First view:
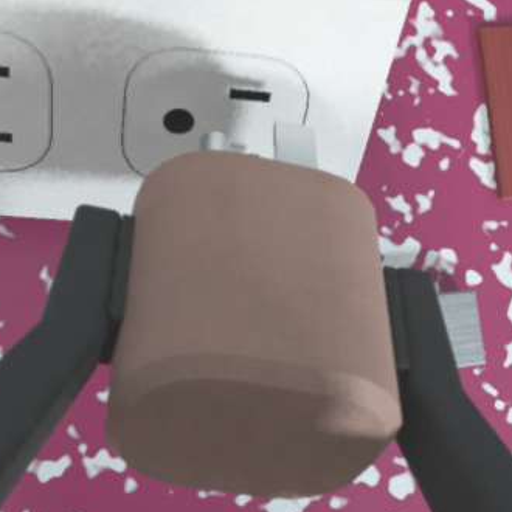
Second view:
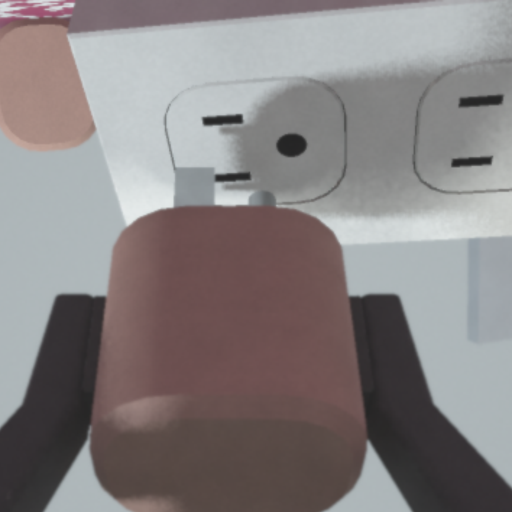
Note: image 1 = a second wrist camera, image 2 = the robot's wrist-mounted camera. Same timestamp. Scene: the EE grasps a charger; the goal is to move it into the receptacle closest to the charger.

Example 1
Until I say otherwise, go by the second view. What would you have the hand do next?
Swing the charger's back end 2° to the left and 4° further from the camera, pivoting on its tip. Roll it 7° anticlockwise, as seen from its back end. Shift the charger 4.7 mm to the right and 3.4 mm nearer to the camera. Then guide it straight in.
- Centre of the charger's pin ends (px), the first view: (250, 149)
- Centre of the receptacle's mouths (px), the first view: (213, 124)
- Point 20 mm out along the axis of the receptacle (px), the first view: (218, 204)
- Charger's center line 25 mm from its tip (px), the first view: (250, 267)
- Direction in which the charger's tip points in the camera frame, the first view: [0.00, -0.77, 0.64]
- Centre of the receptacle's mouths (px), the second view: (257, 147)
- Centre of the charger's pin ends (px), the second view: (226, 199)
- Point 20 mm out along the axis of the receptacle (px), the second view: (254, 233)
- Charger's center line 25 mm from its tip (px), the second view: (227, 310)
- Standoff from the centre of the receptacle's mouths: 9.3 mm
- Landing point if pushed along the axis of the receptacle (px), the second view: (229, 161)
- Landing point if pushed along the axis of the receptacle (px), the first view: (246, 114)

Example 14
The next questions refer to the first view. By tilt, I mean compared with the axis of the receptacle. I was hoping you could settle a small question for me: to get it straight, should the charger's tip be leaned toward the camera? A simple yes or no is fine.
No

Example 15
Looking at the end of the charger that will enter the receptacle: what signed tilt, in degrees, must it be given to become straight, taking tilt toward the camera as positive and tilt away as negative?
-3°

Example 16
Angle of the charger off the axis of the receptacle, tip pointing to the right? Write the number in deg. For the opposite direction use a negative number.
4

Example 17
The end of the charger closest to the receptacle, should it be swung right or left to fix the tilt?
It should be swung left.
